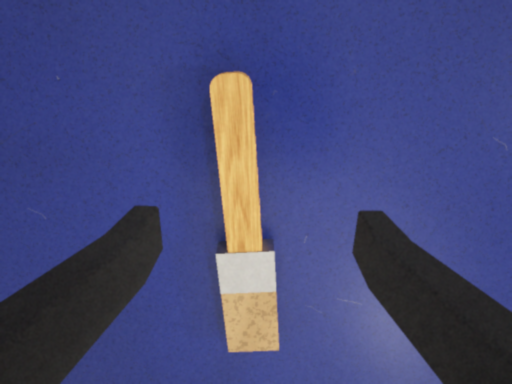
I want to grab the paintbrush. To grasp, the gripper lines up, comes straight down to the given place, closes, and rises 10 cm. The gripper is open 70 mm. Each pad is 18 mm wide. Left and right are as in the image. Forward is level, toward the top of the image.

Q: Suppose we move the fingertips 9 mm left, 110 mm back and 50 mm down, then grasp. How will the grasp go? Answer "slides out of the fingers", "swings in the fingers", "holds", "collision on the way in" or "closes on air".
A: holds

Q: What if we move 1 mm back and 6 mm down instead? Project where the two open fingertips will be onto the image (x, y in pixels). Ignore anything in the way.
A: (165, 224) and (350, 228)

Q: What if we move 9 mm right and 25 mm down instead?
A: (197, 200) and (360, 203)

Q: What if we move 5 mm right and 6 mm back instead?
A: (176, 242) and (367, 246)

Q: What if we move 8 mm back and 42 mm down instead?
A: (186, 200) and (330, 203)

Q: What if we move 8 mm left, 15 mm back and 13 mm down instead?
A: (153, 245) and (322, 249)

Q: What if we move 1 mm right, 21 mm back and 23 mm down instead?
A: (183, 245) and (340, 248)

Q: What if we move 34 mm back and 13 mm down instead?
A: (177, 281) and (338, 285)
